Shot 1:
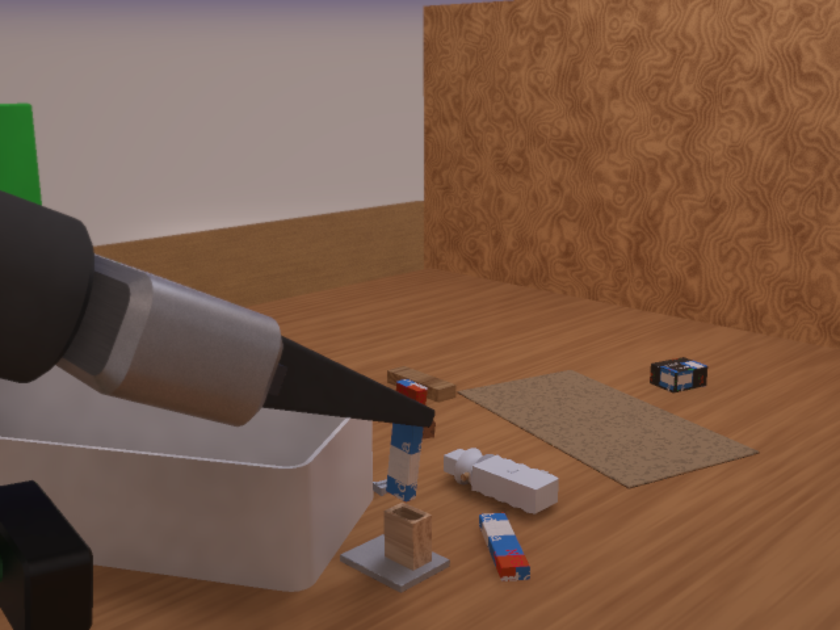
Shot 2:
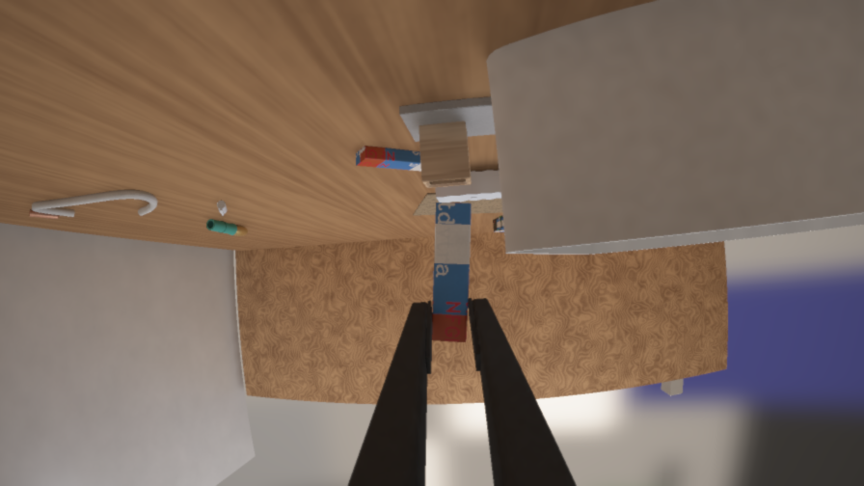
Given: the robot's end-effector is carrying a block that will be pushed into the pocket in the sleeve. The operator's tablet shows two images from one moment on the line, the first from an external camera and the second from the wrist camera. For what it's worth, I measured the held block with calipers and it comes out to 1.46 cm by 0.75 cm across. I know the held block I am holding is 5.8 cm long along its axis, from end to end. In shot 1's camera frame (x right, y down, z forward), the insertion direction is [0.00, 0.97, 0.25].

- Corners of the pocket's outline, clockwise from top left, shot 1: x=390, y=510, x=402, y=504, x=425, y=514, x=412, y=520
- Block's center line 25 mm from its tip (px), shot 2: x=452, y=262
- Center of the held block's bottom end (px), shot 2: x=453, y=203
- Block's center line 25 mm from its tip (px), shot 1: x=405, y=448
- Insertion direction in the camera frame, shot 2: [-0.06, -0.99, 0.08]
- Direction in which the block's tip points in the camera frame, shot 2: [0.03, -1.00, 0.02]
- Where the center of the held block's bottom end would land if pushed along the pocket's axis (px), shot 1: x=400, y=512
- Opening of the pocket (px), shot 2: x=447, y=183

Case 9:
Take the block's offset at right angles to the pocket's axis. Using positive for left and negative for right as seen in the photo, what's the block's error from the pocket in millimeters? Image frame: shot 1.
+3.4 mm

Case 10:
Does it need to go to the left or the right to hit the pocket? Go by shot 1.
right
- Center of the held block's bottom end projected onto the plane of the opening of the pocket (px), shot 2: x=452, y=181

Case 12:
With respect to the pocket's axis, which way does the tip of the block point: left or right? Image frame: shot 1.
Left

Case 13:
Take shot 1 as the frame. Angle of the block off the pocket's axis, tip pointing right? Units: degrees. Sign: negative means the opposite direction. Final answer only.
-6
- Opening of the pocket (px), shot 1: x=407, y=512
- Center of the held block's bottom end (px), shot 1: x=400, y=494

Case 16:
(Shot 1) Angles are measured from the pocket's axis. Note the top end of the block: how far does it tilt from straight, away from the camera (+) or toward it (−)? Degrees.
-2°

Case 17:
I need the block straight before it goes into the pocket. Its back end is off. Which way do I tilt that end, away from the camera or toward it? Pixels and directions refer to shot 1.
Away from the camera.
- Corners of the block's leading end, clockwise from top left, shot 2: x=435, y=202, x=470, y=202, x=471, y=205, x=437, y=204
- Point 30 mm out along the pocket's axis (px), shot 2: x=452, y=252

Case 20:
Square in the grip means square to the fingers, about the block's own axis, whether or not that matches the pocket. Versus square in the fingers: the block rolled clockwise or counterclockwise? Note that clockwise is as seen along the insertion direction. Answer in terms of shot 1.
Counterclockwise
